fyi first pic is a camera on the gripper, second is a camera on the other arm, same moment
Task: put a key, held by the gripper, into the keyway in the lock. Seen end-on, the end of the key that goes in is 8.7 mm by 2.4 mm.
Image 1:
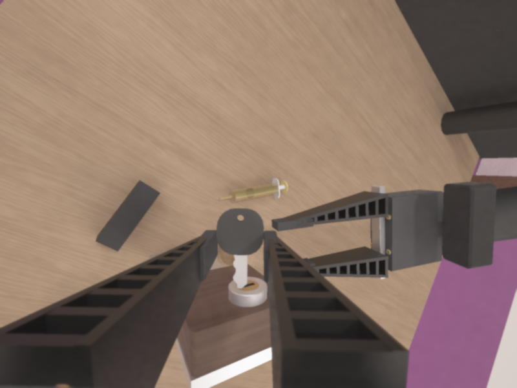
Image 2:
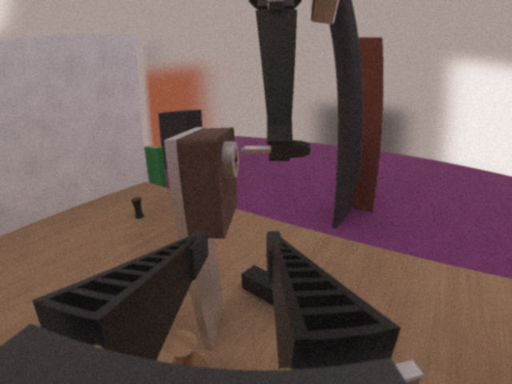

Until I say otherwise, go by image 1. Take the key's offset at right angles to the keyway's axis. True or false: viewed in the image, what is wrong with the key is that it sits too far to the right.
False

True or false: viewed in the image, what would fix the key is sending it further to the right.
True

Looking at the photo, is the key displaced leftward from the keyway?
Yes

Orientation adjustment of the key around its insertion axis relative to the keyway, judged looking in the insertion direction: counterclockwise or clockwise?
counterclockwise

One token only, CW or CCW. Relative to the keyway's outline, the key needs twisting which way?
CCW

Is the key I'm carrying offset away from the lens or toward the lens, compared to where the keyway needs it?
It's offset toward the lens.

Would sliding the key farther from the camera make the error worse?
No

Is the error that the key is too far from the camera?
No
